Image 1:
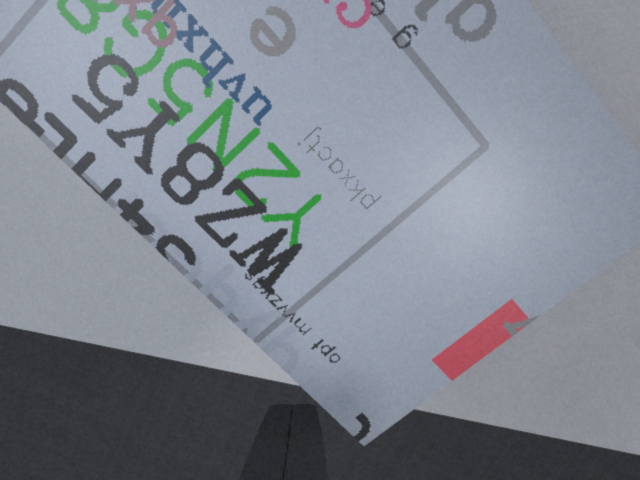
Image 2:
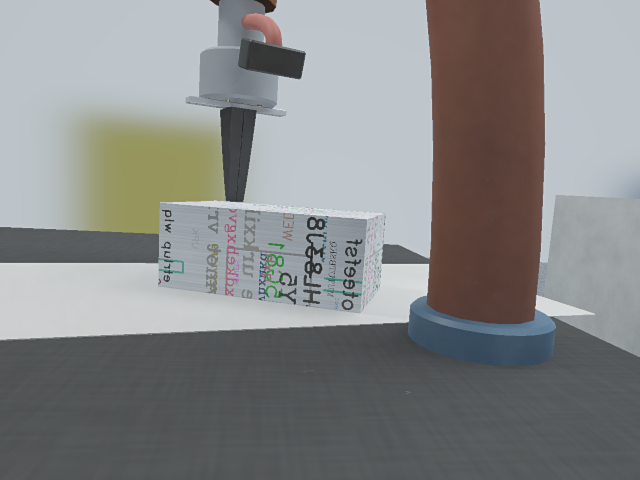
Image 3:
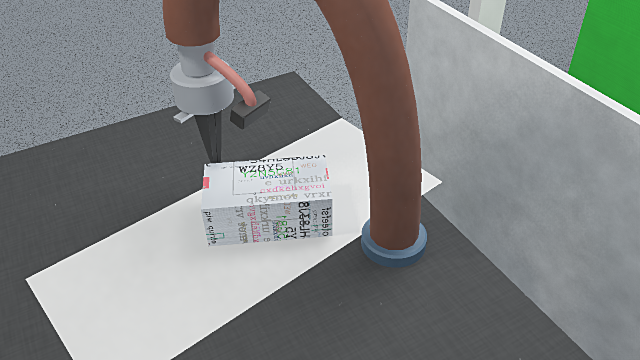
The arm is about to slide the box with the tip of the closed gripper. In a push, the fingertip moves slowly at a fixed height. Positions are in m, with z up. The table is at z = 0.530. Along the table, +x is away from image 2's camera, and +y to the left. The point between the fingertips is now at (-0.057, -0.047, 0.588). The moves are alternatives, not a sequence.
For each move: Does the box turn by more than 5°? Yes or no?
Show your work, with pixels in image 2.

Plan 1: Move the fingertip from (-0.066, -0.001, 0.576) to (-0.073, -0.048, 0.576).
Center of mass: (276, 248)
Path: (187, 223) to (231, 226)
Looking along the push, its line passes 0.055 m left of the center of mass.
Pushing on the left turns it clockwise.
Answer: Yes

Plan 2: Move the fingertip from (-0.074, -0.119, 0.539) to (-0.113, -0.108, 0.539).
Center of mass: (276, 248)
Path: (300, 266) to (286, 273)
Looking along the push, its line passes 0.002 m left of the center of mass.
That leaves almost no lever to turn it.
Answer: No
